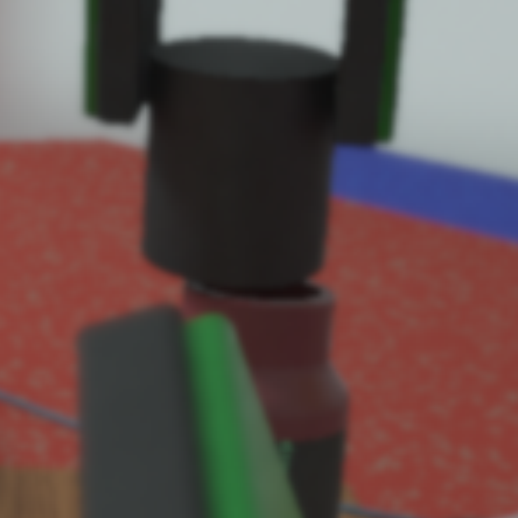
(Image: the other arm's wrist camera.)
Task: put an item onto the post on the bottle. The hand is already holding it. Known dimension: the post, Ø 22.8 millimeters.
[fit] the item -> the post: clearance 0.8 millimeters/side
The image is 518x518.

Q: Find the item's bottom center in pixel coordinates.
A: x=232, y=256
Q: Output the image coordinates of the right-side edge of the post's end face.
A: x=333, y=292
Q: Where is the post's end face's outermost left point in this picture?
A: x=186, y=279
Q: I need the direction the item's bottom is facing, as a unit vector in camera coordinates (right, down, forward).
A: [-0.03, 0.96, 0.28]
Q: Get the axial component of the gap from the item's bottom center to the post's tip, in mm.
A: 4
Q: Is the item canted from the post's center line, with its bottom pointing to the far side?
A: Yes
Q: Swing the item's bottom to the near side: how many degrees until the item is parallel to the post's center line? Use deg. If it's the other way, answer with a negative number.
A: 7.8
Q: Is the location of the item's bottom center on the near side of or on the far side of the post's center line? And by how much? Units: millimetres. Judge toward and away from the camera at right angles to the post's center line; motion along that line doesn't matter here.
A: Hard to tell from this view: probably between 4 mm to the near side and 7 mm to the far side. A closer look or another angle would help.
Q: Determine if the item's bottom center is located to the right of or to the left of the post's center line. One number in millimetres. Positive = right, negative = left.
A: -4
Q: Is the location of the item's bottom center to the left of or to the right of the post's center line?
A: Left
